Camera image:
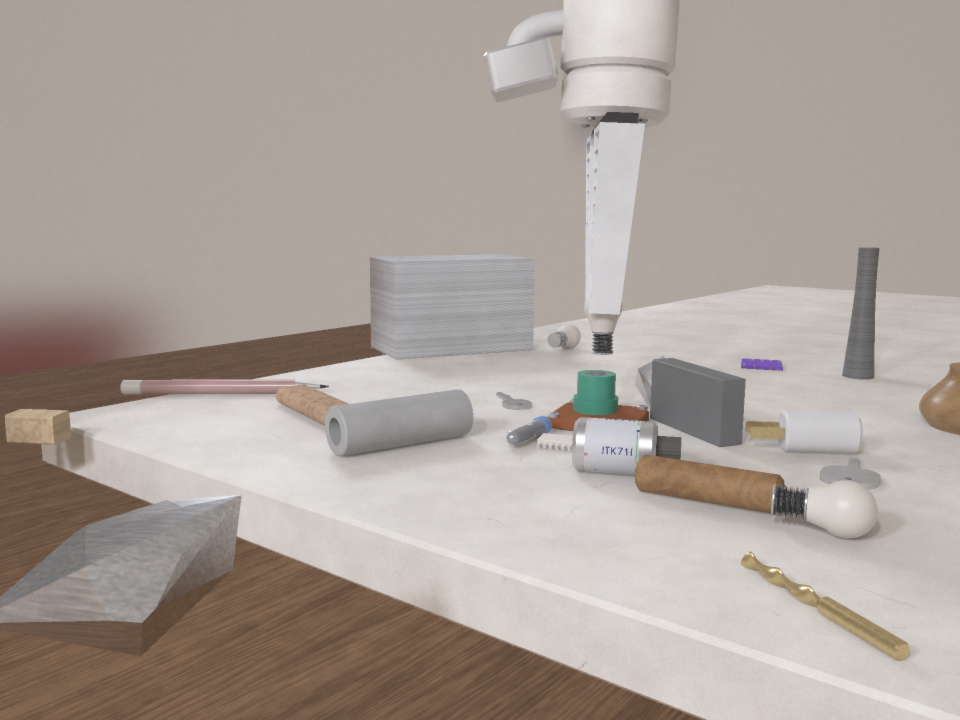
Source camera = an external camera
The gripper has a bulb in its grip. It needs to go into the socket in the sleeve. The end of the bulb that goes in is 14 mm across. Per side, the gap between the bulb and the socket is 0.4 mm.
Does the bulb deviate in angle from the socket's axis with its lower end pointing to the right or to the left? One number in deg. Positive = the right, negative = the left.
1
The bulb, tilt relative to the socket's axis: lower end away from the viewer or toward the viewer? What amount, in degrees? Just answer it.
Toward, 4°
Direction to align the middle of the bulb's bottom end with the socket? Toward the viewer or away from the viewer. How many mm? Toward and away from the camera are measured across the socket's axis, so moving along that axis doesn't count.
Hard to tell from this view: probably between 9 mm toward and 6 mm away. A closer look or another angle would help.
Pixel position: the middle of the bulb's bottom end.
(602, 353)
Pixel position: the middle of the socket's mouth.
(596, 373)
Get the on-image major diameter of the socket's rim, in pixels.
24 px
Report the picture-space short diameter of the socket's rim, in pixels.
4 px
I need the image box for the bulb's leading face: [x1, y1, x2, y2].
[591, 352, 613, 354]
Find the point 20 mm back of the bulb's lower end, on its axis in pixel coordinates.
(603, 321)
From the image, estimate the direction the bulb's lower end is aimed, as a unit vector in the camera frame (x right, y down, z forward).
[0.00, 0.99, 0.11]
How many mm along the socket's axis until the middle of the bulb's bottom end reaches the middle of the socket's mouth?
13 mm
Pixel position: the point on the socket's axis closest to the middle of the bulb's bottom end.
(597, 353)
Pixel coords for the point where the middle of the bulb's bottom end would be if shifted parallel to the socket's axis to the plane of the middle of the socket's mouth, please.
(601, 373)
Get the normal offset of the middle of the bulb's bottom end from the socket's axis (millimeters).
3 mm
